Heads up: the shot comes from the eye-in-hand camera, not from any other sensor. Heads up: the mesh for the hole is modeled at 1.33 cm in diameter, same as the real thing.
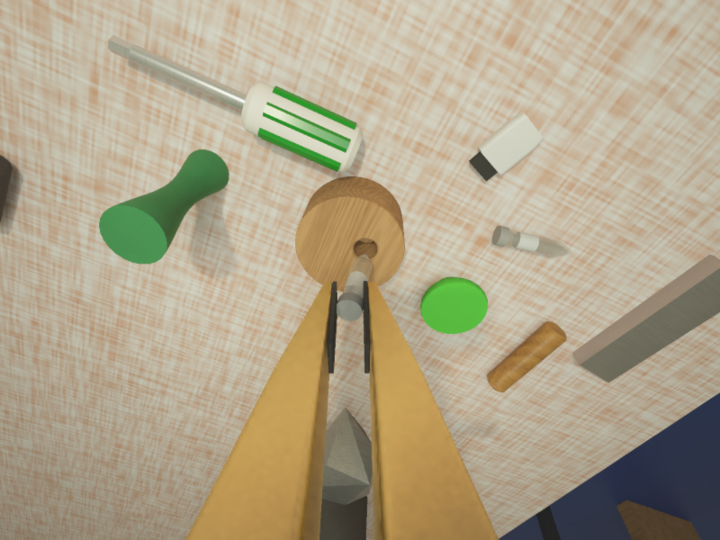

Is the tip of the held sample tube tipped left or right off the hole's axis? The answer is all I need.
Right

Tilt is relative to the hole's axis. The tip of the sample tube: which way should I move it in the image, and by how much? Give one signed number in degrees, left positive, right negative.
6°
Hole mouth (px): [365, 250]
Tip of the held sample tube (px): [365, 255]
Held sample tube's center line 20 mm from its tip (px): [358, 276]
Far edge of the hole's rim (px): [364, 260]
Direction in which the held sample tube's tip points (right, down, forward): [0.16, -0.54, 0.82]
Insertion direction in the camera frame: [0.06, -0.55, 0.84]
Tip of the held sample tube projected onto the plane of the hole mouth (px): [365, 250]
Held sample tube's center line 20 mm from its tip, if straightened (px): [363, 276]
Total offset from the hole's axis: 0.0 mm
